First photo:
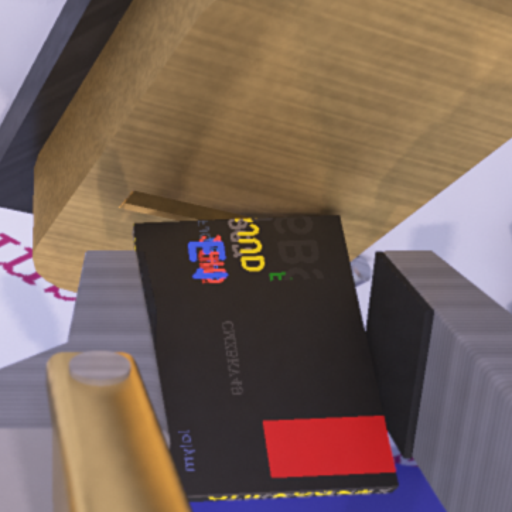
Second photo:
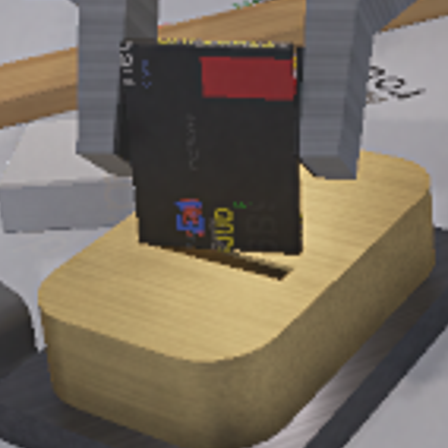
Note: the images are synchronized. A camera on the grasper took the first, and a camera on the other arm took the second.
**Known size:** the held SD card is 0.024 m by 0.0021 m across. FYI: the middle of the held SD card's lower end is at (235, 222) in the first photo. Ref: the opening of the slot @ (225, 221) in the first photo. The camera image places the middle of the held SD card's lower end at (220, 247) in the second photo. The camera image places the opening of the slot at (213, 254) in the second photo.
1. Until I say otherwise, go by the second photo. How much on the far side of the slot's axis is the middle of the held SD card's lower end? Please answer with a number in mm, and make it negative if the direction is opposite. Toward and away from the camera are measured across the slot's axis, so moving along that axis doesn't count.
+0.6

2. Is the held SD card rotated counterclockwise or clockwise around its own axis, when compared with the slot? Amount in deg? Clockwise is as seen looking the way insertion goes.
21° counterclockwise

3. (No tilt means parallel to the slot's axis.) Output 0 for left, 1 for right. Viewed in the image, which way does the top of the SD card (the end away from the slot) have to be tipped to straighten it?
0

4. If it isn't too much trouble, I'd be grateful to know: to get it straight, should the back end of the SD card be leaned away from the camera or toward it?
Away

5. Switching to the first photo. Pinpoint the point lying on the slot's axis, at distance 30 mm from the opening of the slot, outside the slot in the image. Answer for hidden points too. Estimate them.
(250, 470)

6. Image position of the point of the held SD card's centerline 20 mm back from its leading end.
(260, 383)

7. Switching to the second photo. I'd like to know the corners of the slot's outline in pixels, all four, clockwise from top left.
(139, 240), (151, 232), (291, 268), (280, 278)

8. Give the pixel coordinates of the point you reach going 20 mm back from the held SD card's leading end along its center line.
(211, 122)

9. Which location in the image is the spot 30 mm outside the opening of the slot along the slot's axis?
(190, 61)

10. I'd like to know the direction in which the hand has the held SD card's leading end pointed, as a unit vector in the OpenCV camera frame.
[0.06, 0.94, 0.35]

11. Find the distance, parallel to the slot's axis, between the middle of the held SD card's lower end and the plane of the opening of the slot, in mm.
0.7 mm

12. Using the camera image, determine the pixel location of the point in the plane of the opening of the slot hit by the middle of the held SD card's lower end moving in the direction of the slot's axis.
(221, 251)

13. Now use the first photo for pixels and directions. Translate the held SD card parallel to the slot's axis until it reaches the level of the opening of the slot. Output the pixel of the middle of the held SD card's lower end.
(234, 217)

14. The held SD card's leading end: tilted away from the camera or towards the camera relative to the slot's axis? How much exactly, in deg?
2° towards

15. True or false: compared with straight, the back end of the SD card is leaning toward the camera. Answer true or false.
false

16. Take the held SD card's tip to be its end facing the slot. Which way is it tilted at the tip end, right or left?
left

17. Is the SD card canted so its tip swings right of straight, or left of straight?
Left
